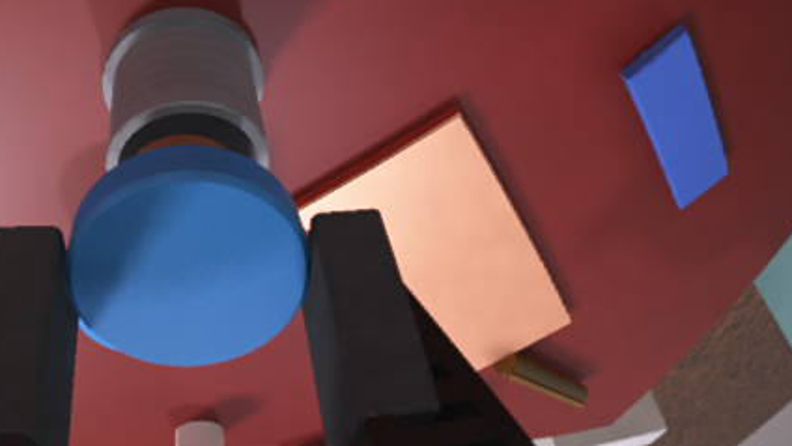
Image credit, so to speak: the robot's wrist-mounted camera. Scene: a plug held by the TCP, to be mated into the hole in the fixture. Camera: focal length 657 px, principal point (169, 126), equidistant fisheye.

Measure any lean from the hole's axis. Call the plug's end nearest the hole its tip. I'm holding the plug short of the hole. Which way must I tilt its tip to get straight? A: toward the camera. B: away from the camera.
A
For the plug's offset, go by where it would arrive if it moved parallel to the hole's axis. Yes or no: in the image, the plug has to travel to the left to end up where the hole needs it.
No
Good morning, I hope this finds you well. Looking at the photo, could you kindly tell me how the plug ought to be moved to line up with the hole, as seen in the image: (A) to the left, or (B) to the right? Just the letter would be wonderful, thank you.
B
